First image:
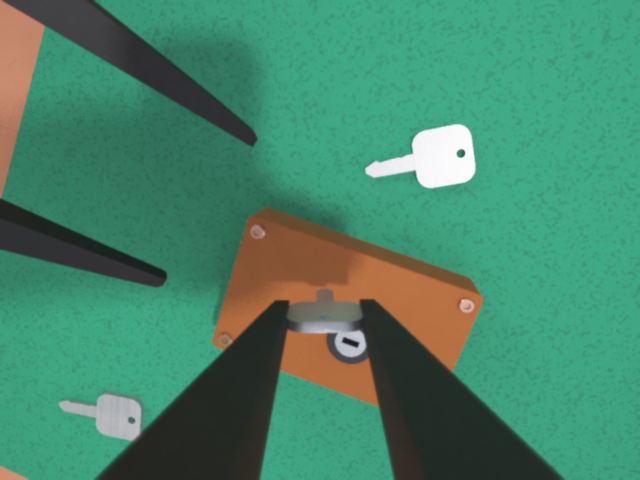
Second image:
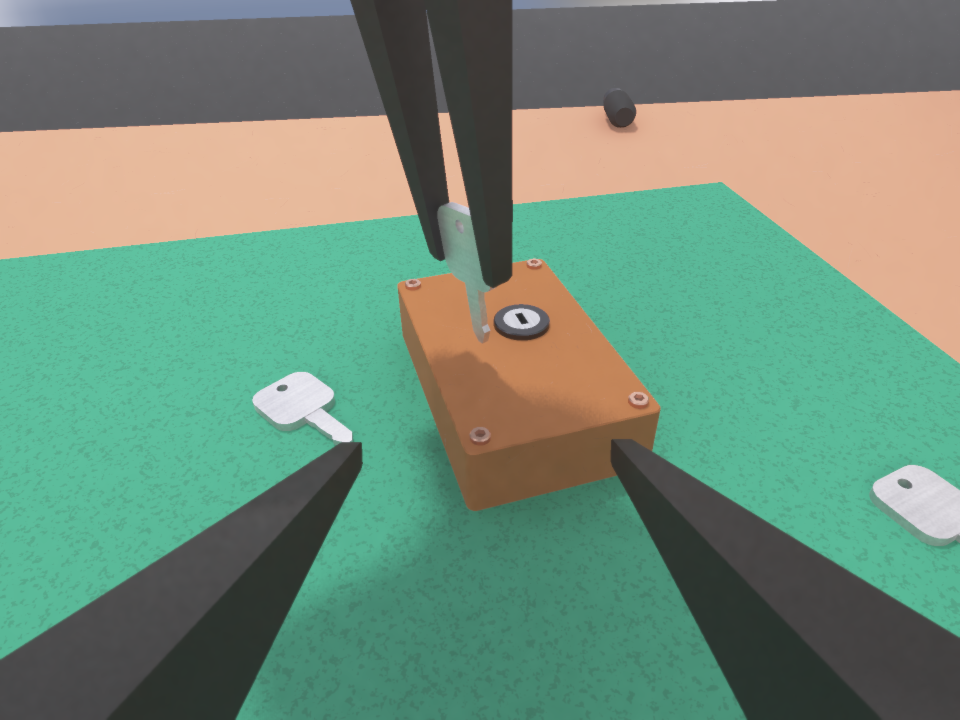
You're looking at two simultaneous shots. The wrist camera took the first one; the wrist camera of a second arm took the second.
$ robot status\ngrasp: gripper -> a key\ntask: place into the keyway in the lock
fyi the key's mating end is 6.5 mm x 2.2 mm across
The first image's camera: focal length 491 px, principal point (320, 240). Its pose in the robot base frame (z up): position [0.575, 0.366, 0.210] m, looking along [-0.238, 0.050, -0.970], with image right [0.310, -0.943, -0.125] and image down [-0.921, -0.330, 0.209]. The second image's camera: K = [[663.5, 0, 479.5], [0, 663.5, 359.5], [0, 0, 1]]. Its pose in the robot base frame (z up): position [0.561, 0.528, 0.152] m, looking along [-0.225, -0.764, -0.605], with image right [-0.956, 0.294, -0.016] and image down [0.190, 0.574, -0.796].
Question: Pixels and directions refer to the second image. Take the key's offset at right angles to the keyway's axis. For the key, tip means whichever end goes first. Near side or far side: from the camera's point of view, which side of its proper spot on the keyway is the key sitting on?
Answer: Near side
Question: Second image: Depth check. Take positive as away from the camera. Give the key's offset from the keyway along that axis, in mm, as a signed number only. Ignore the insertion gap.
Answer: -21.8
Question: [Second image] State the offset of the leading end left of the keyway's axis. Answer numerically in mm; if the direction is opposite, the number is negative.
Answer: 12.4
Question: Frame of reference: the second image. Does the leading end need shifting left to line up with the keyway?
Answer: No
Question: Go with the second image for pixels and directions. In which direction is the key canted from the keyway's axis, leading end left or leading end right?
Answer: Right
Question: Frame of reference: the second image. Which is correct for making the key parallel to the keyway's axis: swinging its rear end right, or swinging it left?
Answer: Right
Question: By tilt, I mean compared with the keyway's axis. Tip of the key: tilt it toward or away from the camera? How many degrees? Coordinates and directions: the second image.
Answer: Away, 3°
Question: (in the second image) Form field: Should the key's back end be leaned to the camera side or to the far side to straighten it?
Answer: The back end should be leaned 3° to the camera side.
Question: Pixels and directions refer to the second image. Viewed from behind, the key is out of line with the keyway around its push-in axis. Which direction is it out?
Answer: Counterclockwise
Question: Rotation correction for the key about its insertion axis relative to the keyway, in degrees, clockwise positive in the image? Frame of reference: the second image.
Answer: +19
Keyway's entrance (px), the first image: (350, 342)
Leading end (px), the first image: (324, 291)
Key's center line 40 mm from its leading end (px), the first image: (324, 323)
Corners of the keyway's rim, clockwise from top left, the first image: (343, 336), (359, 342), (357, 348), (341, 342)
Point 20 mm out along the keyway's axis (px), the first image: (347, 365)
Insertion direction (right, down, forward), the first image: [0.12, -0.21, 0.97]
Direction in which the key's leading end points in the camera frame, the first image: [0.01, -0.14, 0.99]
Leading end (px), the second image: (483, 341)
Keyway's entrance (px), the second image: (521, 318)
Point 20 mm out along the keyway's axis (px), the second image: (523, 267)
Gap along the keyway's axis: 6.1 mm
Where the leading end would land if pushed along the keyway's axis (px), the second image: (483, 356)
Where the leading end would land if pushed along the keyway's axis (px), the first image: (326, 286)
